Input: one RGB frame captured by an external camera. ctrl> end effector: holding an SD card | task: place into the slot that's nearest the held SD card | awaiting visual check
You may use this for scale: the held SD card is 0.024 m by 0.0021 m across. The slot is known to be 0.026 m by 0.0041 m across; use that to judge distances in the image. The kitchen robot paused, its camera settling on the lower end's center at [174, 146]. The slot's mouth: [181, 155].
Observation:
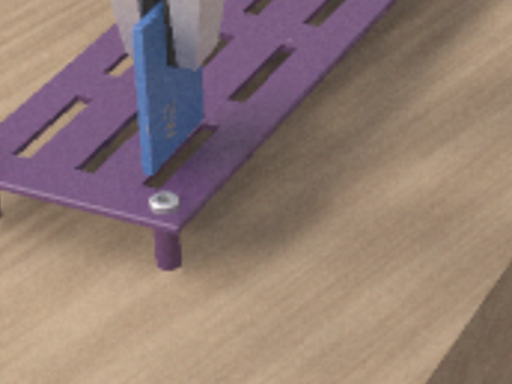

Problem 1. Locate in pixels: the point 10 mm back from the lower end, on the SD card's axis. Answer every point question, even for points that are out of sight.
[171, 101]
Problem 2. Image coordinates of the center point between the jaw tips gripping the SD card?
[172, 55]
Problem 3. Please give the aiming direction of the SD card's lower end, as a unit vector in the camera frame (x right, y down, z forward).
[0.10, 0.90, 0.41]
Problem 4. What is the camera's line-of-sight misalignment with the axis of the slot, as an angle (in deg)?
59
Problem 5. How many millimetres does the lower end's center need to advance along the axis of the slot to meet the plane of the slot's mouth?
1.6 mm
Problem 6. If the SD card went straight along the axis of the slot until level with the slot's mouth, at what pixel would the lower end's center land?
[174, 152]
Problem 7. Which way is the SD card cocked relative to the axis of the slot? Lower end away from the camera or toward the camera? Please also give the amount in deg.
0 degrees
